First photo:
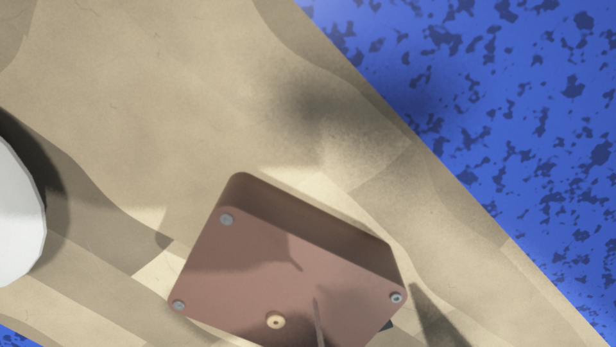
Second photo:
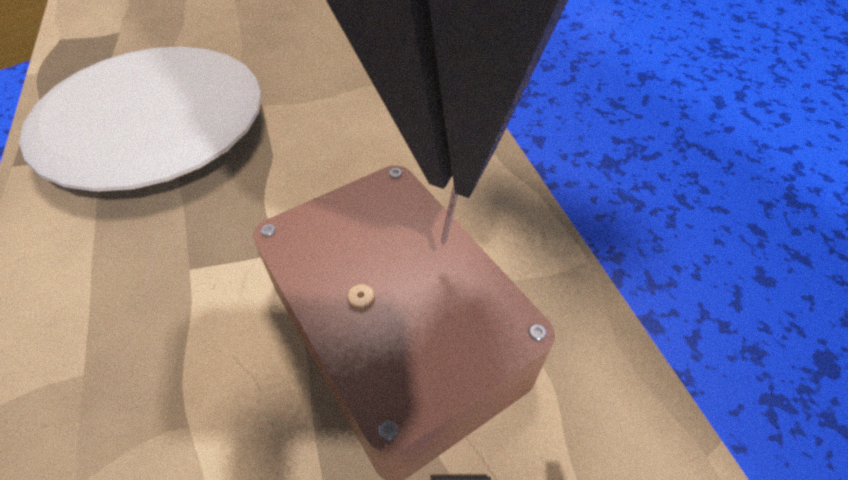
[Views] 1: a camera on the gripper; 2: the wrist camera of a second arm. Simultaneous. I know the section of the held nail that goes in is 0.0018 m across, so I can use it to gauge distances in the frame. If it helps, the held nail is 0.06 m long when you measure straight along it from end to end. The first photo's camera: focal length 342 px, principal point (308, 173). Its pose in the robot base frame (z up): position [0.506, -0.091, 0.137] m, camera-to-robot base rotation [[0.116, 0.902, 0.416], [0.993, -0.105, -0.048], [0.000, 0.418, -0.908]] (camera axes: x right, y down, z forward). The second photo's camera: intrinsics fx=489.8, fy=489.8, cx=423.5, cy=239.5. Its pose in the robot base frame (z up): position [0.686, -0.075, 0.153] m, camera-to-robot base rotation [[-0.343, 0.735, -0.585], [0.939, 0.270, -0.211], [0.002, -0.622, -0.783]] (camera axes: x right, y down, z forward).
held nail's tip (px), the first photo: (313, 297)
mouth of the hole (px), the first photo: (275, 322)
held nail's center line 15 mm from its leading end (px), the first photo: (318, 328)
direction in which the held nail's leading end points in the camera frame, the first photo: [-0.09, -0.34, 0.94]
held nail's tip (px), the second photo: (442, 245)
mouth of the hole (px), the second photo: (360, 294)
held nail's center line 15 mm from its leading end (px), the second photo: (450, 210)
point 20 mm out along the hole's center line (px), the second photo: (353, 253)
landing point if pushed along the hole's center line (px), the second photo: (441, 260)
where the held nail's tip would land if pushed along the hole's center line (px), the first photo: (313, 283)
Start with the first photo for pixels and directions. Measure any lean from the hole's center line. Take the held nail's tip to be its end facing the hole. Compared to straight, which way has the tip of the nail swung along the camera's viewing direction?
Away from the camera
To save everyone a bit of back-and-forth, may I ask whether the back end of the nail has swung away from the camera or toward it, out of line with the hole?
Toward
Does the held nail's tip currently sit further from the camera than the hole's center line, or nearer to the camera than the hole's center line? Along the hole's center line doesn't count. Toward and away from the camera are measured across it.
nearer
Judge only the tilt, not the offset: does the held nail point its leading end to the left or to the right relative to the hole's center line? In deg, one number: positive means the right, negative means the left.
-5
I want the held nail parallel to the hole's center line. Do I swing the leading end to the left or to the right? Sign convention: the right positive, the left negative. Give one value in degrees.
+5
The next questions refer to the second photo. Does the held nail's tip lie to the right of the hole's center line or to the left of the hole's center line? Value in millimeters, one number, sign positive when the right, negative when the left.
+24.6
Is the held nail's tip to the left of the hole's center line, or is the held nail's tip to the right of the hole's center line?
right
